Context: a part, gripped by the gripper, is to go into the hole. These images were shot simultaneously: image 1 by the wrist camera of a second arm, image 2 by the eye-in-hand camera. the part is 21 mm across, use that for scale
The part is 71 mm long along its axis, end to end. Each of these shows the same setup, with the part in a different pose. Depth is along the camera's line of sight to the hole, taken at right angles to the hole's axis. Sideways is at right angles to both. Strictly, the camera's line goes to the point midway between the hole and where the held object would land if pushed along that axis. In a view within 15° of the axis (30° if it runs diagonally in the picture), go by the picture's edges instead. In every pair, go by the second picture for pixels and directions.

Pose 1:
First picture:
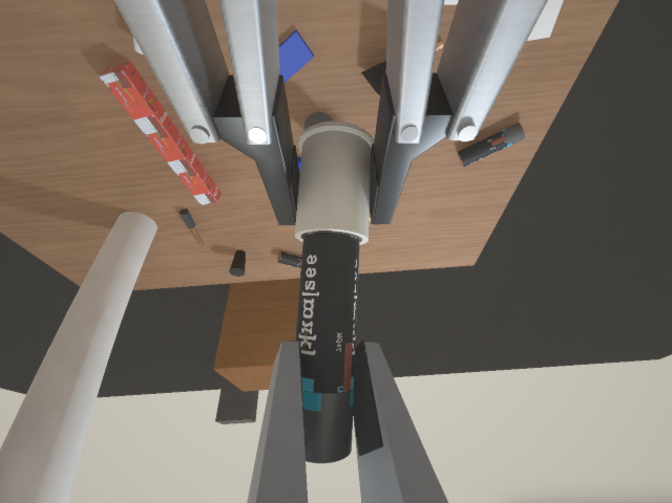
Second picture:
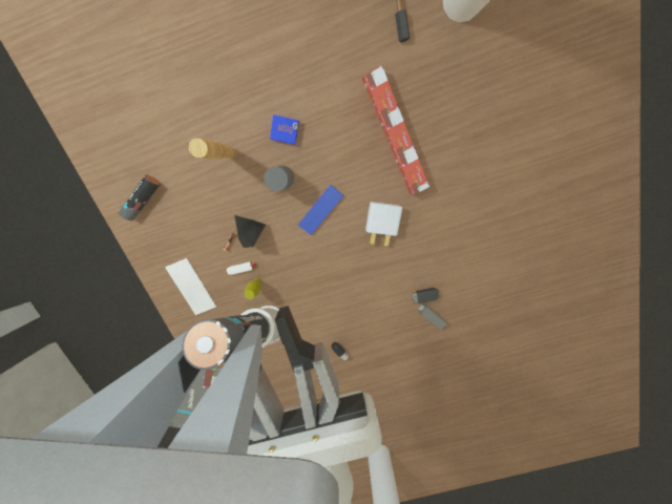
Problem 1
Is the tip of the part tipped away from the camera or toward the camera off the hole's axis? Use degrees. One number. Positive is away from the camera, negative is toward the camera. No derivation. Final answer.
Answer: 0.0
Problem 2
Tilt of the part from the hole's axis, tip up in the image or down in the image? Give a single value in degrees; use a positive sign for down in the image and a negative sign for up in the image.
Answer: 0.0
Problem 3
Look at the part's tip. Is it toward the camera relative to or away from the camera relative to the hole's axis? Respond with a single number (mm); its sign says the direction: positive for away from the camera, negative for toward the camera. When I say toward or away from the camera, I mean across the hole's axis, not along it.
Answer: 0
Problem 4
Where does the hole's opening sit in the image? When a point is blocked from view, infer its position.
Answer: (254, 328)
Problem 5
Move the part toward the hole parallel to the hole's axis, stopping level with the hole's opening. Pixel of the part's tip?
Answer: (254, 328)
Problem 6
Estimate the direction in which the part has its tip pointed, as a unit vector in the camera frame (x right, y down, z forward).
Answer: [0.01, 0.18, 0.98]
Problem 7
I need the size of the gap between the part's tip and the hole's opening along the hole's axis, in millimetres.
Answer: 0 mm

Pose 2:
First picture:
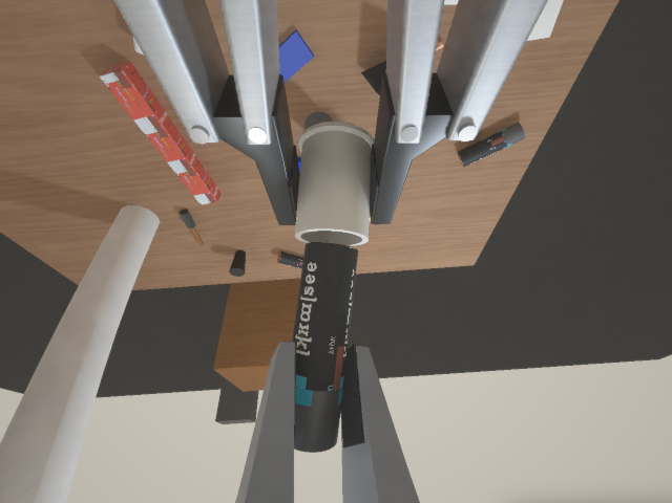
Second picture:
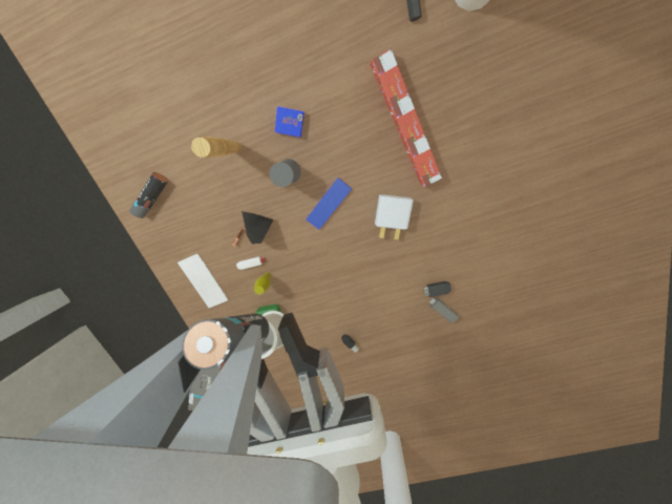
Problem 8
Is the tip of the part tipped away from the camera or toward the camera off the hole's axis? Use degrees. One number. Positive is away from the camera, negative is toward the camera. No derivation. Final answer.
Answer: 4.3
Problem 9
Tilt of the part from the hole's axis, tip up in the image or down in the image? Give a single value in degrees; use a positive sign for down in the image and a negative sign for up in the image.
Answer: 1.9
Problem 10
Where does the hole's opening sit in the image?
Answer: (257, 338)
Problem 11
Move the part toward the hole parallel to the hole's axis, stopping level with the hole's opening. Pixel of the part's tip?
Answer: (255, 328)
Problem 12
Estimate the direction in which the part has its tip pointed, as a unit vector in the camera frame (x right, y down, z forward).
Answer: [0.01, 0.18, 0.98]
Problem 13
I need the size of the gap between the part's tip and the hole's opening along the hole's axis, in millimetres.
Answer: 2 mm

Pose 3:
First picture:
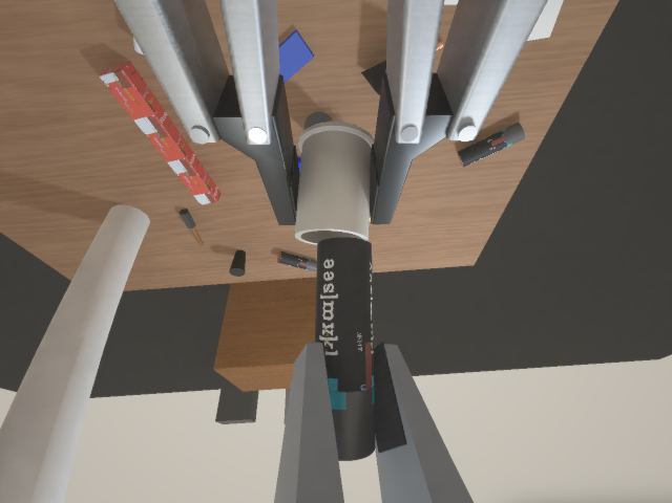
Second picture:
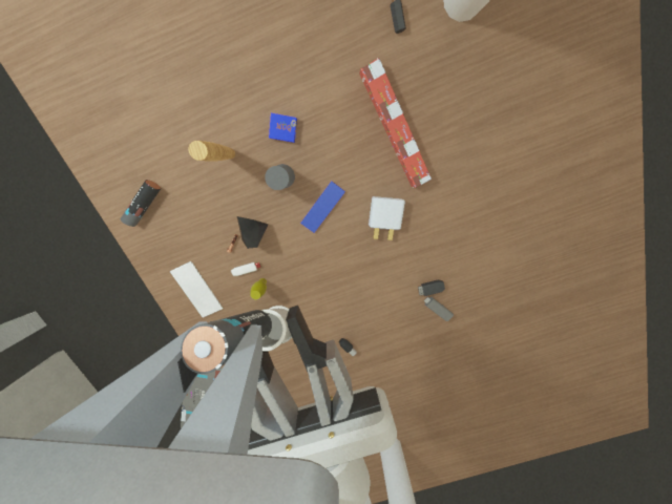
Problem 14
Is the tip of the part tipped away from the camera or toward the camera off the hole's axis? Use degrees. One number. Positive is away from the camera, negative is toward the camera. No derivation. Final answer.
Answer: -2.5
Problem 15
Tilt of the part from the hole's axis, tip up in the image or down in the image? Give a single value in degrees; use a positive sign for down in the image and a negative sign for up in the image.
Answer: -2.0
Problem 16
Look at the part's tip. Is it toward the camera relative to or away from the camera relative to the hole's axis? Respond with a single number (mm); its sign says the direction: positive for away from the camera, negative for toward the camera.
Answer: 5
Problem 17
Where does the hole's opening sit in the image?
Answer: (266, 330)
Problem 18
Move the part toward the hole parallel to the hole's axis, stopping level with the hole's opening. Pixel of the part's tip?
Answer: (257, 325)
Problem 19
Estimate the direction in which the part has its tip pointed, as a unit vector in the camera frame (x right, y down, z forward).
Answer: [0.05, 0.12, 0.99]
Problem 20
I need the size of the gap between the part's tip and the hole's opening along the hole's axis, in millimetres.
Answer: 1 mm

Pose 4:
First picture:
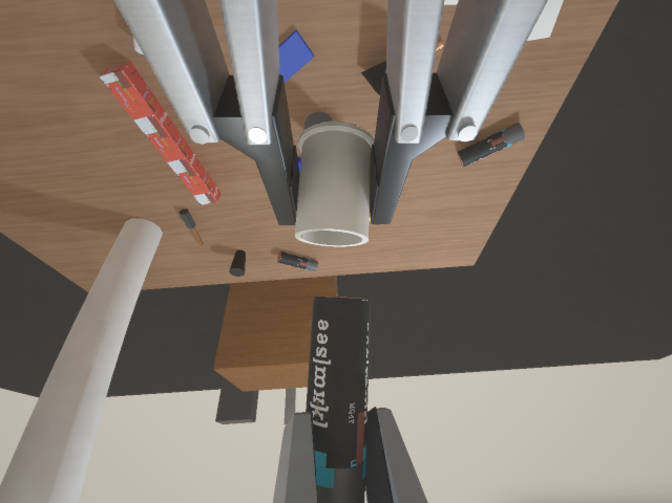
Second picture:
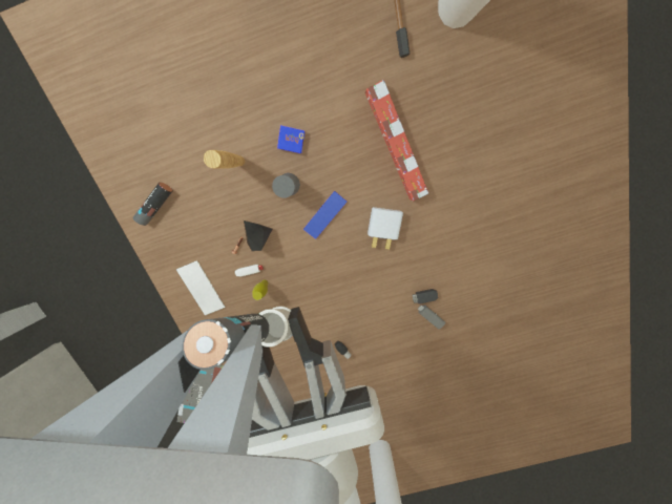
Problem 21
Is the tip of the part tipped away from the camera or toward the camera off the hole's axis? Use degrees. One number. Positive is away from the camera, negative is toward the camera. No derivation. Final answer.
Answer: 0.0
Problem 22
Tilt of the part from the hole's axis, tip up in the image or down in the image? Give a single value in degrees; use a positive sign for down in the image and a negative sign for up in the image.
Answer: 0.0
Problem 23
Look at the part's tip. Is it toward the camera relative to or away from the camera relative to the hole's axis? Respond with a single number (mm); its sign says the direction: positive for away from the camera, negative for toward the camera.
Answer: 5
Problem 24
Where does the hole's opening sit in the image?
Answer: (269, 327)
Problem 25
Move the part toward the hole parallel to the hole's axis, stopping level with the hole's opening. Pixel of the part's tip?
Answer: (262, 326)
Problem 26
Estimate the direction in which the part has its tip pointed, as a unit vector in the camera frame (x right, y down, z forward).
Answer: [0.01, 0.18, 0.98]
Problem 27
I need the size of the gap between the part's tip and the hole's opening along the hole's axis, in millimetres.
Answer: 21 mm

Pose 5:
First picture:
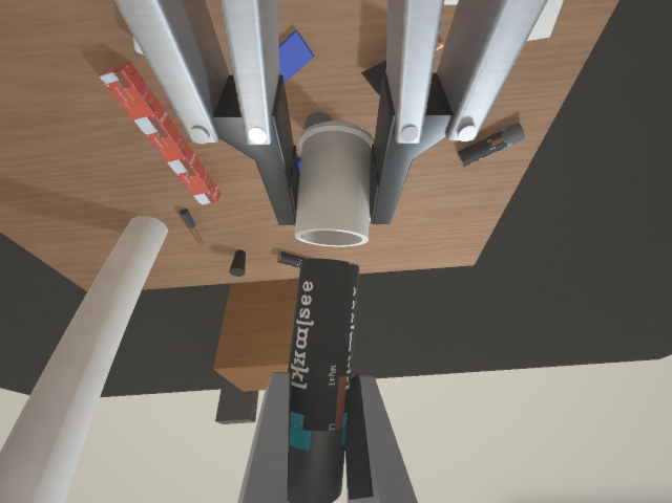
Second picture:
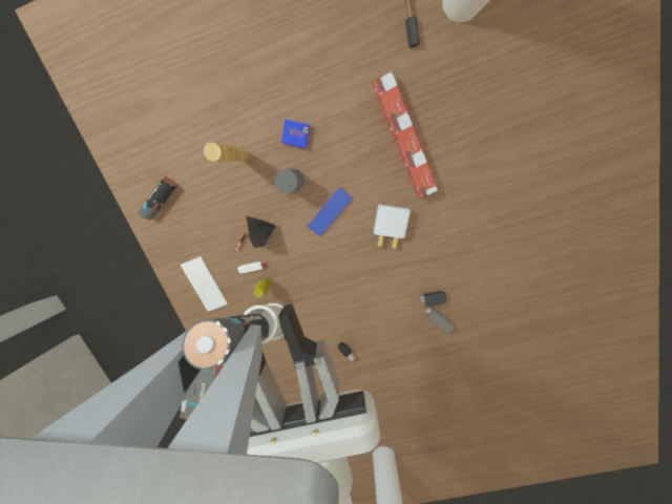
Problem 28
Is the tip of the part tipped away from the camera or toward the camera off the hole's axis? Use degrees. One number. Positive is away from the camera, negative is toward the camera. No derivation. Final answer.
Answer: 2.3
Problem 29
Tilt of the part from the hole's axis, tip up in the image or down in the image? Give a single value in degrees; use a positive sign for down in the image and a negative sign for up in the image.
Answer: -1.0
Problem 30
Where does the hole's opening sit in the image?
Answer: (258, 324)
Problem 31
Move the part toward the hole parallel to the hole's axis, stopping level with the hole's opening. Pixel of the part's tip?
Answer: (258, 327)
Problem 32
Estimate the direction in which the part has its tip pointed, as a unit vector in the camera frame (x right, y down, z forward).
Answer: [0.01, 0.18, 0.98]
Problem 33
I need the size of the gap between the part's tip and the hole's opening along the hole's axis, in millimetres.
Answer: 10 mm
